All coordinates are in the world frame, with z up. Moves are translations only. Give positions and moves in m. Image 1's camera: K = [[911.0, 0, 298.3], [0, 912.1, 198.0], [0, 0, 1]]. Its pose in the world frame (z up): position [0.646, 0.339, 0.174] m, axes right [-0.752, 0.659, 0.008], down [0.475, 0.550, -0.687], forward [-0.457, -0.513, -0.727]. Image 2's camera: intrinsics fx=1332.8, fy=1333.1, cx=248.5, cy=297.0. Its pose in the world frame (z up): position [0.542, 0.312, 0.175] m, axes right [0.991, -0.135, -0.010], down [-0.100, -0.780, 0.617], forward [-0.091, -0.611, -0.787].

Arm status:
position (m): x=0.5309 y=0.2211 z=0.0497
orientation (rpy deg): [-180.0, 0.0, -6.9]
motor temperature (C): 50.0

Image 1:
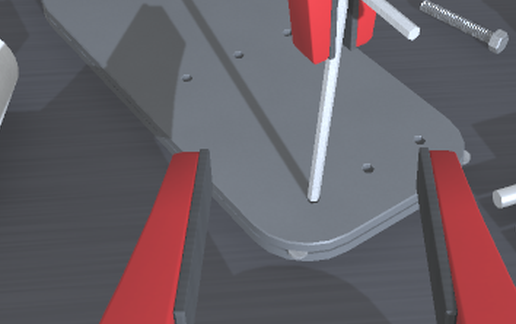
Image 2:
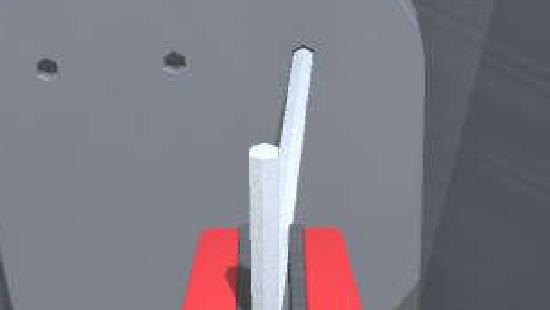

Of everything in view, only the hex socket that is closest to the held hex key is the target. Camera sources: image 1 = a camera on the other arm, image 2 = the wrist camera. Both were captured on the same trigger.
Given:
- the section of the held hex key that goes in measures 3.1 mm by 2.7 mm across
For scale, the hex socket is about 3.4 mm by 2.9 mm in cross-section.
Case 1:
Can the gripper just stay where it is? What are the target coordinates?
x=0.5309 y=0.2211 z=0.0497
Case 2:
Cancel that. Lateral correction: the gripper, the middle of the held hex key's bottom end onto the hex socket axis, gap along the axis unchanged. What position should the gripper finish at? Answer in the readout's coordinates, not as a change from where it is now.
x=0.5309 y=0.2211 z=0.0497
